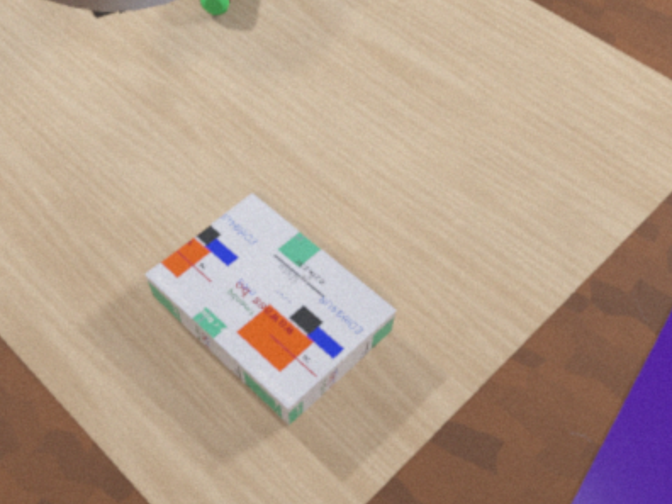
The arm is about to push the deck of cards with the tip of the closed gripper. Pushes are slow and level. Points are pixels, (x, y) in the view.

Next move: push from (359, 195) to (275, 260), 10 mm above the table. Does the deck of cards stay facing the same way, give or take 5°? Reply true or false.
false
